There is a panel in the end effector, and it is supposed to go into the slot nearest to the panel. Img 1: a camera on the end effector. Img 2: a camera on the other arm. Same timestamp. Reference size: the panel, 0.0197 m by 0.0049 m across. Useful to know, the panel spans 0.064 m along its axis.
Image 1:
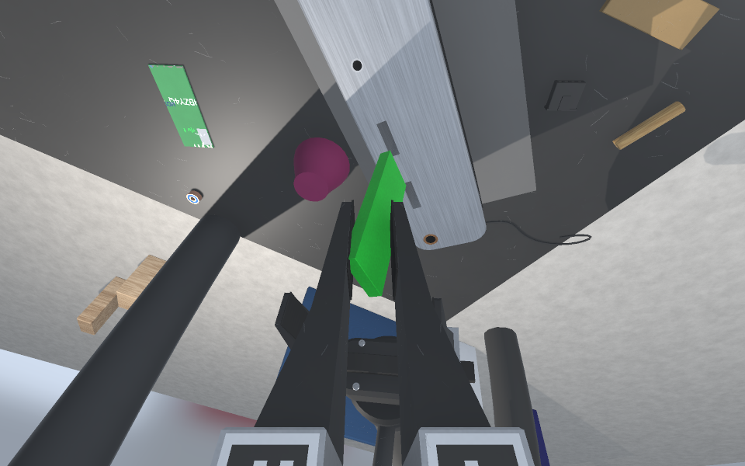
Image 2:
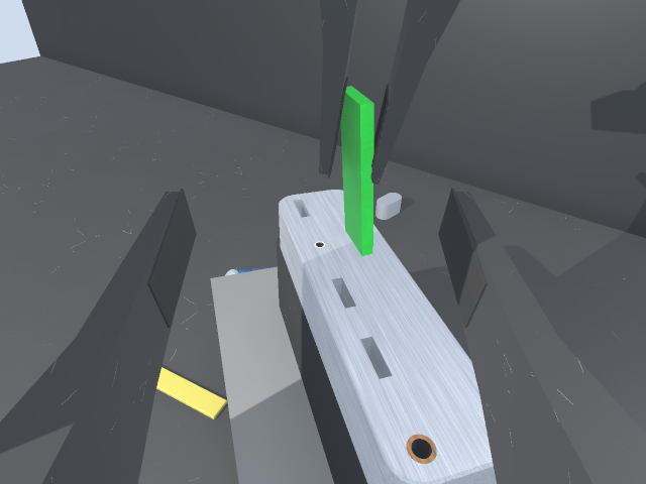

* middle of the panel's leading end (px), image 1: (393, 169)
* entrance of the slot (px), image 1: (388, 139)
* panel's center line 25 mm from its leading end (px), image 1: (384, 203)
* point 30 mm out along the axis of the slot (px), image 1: (383, 168)
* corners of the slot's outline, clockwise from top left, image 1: (376, 124), (386, 120), (399, 154), (390, 157)
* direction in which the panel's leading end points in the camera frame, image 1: [0.20, -0.69, 0.69]
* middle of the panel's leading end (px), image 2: (358, 241)
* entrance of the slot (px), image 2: (343, 292)
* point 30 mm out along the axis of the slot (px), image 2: (347, 241)
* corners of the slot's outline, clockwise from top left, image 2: (331, 279), (341, 277), (356, 306), (345, 308)
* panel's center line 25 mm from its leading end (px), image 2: (357, 192)
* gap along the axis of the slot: 30.3 mm
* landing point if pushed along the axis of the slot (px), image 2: (353, 293)
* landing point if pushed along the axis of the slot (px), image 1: (397, 140)
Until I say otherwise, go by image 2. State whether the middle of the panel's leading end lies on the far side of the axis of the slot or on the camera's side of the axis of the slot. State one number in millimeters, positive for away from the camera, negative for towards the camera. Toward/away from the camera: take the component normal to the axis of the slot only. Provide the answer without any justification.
0.0
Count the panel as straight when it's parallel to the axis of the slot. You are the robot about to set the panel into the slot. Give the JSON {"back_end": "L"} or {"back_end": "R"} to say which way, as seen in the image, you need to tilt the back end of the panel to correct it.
{"back_end": "R"}
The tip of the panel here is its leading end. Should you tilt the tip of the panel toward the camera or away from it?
toward
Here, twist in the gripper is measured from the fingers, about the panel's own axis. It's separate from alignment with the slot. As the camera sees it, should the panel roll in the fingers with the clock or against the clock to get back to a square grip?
with the clock
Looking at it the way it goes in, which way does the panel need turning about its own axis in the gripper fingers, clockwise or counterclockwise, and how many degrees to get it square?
26° clockwise
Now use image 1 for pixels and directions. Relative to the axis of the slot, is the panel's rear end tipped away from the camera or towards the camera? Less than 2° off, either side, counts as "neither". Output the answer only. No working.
away
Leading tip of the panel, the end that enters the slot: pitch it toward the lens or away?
Away
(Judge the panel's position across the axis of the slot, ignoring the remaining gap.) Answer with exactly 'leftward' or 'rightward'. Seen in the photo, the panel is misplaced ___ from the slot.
rightward
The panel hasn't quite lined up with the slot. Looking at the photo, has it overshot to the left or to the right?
It has overshot to the right.
